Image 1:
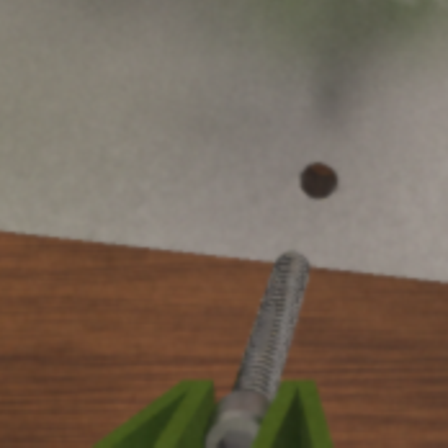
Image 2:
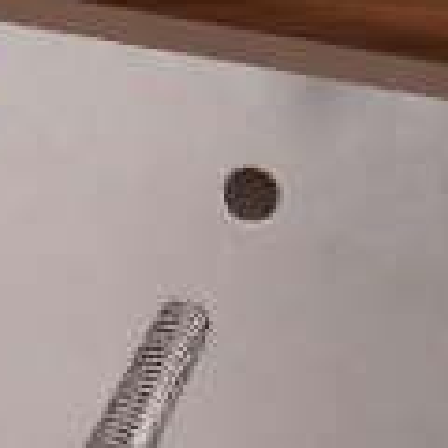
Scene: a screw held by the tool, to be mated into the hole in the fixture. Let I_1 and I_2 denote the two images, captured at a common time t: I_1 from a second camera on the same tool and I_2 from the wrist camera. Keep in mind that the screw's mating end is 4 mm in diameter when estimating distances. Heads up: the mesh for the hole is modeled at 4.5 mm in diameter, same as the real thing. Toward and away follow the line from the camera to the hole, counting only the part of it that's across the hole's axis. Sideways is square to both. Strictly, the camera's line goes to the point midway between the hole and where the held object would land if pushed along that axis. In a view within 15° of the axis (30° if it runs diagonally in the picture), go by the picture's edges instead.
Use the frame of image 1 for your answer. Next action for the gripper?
It's lined up and straight, so push it straight in.
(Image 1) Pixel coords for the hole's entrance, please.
(317, 182)
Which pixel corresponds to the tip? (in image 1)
(292, 267)
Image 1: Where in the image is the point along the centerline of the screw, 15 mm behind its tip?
(267, 349)
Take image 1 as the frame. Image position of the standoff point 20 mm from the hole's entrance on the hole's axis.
(291, 269)
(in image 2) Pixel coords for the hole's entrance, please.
(250, 196)
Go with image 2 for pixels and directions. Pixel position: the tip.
(185, 321)
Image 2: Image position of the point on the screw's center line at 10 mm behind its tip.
(145, 398)
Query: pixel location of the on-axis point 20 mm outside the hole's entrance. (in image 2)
(183, 324)
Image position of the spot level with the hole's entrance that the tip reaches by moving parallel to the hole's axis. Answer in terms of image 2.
(250, 196)
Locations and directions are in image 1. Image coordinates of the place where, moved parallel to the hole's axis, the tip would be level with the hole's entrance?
(317, 182)
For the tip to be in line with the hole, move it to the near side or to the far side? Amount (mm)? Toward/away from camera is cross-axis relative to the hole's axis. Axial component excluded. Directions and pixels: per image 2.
0.0 mm
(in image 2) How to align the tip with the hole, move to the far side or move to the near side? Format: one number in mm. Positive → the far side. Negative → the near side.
0.0
